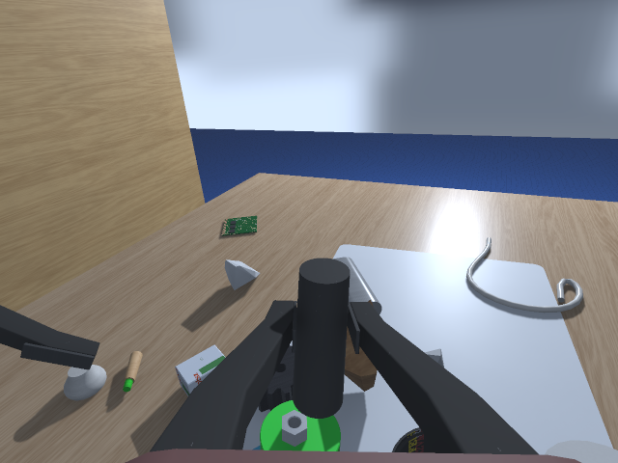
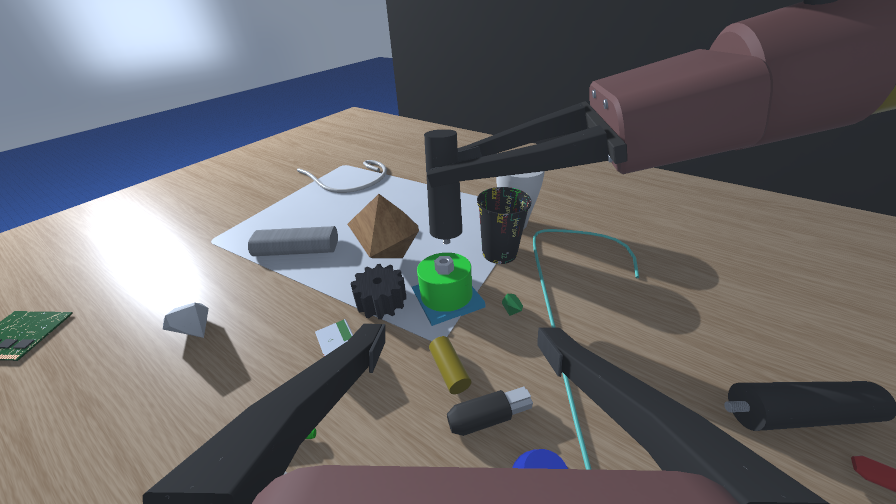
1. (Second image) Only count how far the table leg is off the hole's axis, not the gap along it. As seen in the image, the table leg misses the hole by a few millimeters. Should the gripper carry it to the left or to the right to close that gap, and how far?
To the left, 3.7 mm
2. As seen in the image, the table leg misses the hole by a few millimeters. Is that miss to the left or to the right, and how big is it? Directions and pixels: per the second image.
To the right, 3.7 mm
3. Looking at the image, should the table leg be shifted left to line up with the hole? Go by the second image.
Yes
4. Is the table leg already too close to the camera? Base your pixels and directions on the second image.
No
